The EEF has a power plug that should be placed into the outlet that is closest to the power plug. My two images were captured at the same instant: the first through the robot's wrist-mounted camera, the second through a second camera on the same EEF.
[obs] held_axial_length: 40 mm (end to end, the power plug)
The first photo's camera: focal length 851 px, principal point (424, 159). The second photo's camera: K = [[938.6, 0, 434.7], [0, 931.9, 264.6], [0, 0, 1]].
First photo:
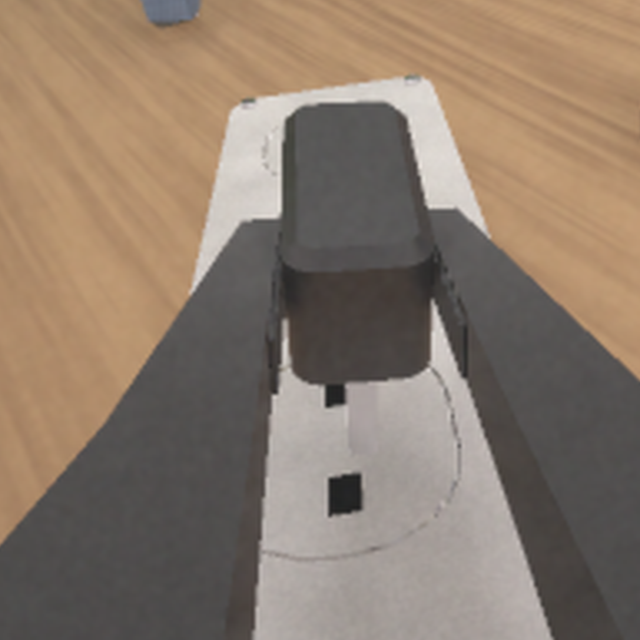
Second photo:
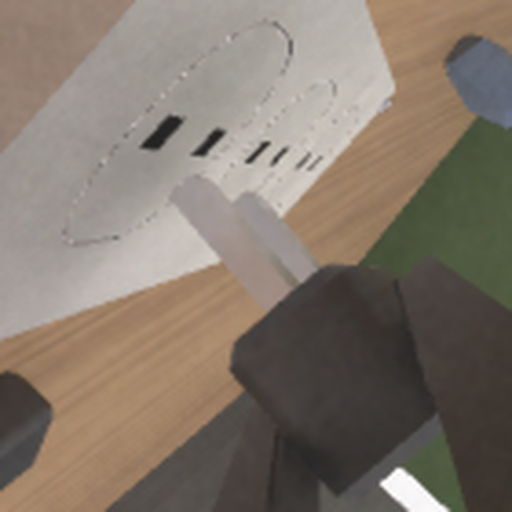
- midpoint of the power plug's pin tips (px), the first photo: (357, 382)
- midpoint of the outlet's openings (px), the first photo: (342, 438)
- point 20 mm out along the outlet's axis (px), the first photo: (321, 334)
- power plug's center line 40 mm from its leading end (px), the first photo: (351, 167)
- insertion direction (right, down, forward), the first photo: [0.11, 0.89, 0.43]
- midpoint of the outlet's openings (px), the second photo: (188, 138)
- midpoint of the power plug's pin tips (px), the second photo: (217, 193)
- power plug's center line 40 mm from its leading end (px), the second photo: (420, 431)
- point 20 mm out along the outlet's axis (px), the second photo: (310, 247)
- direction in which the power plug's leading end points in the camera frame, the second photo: [-0.65, -0.76, 0.06]
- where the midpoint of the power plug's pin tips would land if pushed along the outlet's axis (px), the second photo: (181, 160)
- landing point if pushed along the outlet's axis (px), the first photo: (362, 412)
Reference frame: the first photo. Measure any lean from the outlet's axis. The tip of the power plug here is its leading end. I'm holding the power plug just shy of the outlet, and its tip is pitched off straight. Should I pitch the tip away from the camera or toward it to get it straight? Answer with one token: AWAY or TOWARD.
TOWARD
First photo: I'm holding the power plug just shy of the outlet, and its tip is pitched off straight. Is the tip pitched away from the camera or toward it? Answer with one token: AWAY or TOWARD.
AWAY
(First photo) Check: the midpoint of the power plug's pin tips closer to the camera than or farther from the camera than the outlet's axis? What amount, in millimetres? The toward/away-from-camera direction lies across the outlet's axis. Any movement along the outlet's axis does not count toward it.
farther, 5 mm
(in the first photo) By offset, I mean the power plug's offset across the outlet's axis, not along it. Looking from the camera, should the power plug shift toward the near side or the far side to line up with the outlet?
Near side
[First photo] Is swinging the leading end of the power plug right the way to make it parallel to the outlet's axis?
yes
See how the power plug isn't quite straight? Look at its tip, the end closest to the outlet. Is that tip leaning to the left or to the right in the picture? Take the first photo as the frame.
Left
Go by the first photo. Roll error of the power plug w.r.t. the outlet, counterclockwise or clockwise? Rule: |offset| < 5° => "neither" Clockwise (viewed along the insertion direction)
neither
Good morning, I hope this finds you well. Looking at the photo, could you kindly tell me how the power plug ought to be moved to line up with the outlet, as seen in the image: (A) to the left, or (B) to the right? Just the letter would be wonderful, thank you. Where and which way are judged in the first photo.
A
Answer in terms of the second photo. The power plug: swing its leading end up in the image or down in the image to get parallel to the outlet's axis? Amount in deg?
down, 7.5°
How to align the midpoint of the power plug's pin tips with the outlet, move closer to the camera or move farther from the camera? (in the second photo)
closer
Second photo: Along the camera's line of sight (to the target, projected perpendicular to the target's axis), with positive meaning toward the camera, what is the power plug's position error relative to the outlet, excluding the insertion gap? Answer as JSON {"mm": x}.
{"mm": -5}
